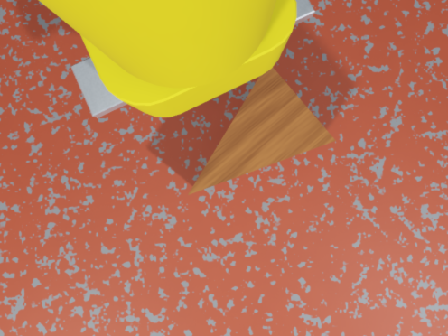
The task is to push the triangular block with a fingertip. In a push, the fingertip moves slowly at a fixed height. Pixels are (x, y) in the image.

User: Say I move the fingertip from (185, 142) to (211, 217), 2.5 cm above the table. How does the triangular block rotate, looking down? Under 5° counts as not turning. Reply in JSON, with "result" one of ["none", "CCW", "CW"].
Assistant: {"result": "CCW"}
